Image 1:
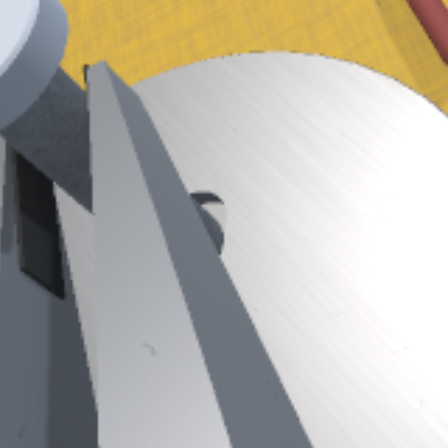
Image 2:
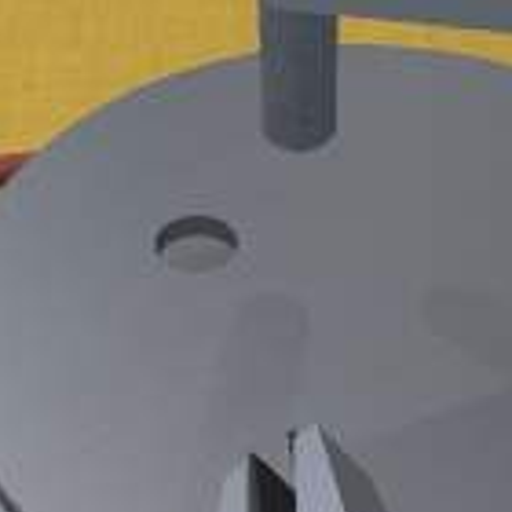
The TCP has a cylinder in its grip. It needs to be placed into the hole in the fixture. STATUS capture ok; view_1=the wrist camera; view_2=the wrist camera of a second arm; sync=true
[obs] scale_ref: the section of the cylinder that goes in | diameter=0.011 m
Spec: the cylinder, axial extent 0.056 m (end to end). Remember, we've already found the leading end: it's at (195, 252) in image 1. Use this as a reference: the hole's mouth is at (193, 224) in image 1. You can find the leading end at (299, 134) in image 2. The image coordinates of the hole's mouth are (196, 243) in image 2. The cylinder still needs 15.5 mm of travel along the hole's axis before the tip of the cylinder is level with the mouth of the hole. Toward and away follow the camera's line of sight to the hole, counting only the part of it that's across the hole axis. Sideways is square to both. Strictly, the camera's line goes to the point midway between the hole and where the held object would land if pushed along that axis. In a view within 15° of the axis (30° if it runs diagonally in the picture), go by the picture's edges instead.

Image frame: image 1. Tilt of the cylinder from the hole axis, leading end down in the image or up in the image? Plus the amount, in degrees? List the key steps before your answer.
Leading end at (195, 252)
30 mm back along its center line: (84, 151)
If it were straight, that would be at (84, 155)
The difference has a component of 3.4 px up in the image
At about 7.84 px/mm, that's 3.4 / 7.84 = 0.4 mm
Its rear end leans asin(0.4 / 30) = 1° that way, so its leading end points down in the image
Answer: 1 degree down

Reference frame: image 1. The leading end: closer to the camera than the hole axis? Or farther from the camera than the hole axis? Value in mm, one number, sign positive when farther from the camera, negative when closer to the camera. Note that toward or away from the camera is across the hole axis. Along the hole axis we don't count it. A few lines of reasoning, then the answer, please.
Image 1: leading end at (195, 252), hole at (193, 224)
Image 2: leading end at (299, 134), hole at (196, 243)
Let g be the gap along the axis, d the offset away from image 1's camera, and s the offset downward in image 1
s ≈ 3.0 mm
In image 1 it looks -3.1 mm out along the axis: 0.64 g + 0.76 d - 0.01 s = -3.1
In image 2 it looks 15.6 mm out along the axis: 0.72 g - 0.36 d - 0.59 s = 15.6
Solving: g = 15.6 mm, d = -17.1 mm
Answer: -17.1

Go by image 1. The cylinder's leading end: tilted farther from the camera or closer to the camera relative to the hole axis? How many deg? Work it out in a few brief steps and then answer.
Leading end at (195, 252)
30 mm back along its center line: (84, 151)
If it were straight, that would be at (84, 155)
The difference has a component of 2.9 px farther from the camera
At about 5.25 px/mm, that's 2.9 / 5.25 = 0.6 mm
Its rear end leans asin(0.6 / 30) = 1° that way, so its leading end points closer to the camera
Answer: 1 degree closer

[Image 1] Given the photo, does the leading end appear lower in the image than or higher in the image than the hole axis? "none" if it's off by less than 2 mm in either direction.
Lower
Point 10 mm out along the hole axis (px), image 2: (194, 195)
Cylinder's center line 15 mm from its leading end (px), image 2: (298, 53)
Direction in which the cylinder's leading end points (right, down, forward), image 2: [0.10, 0.74, 0.66]
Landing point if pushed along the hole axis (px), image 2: (297, 211)
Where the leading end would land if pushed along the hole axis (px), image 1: (240, 291)

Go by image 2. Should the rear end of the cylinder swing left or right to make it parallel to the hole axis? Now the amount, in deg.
1 degree right

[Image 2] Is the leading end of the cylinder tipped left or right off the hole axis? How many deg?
1 degree right
